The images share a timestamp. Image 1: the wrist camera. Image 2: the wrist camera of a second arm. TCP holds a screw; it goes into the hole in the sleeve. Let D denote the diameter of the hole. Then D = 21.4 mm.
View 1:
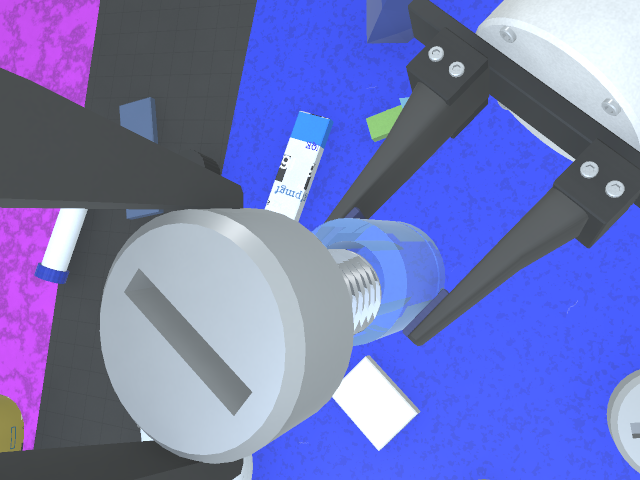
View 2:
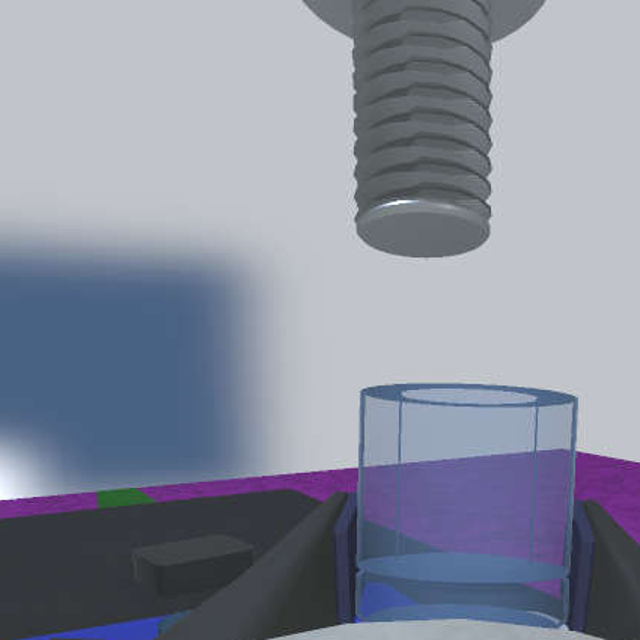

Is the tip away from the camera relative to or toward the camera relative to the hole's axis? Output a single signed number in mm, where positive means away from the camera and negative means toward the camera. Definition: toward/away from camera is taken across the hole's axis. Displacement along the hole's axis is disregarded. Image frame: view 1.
-9
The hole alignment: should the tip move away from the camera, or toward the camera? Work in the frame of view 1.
Away
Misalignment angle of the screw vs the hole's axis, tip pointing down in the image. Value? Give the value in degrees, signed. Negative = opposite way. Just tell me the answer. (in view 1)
-2.9
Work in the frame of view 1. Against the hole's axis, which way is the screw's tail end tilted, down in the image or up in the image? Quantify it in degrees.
Down, 2.9 degrees
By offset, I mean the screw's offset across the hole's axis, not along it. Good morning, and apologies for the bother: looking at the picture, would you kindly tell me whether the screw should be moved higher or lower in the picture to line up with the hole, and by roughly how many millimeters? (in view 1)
Higher, by 2 mm
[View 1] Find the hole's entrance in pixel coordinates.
[346, 281]
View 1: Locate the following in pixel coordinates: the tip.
[342, 291]
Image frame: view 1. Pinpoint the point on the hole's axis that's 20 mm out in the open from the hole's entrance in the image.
[309, 287]
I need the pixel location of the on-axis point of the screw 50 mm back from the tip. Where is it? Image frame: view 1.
[203, 333]
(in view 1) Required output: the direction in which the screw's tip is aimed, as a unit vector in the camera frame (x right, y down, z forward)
[0.45, -0.05, 0.89]
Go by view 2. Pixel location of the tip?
[423, 237]
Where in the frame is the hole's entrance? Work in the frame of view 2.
[469, 397]
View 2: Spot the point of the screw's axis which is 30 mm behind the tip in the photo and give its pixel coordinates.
[422, 19]
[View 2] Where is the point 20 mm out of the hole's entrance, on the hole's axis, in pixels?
[473, 263]
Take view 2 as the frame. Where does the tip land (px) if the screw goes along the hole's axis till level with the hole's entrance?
[419, 391]
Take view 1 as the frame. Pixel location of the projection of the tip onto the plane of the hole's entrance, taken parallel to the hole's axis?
[379, 285]
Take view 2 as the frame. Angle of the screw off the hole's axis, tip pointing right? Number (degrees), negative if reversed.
+2.1
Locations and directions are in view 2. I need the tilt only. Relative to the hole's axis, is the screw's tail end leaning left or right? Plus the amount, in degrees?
Left, 2.1 degrees
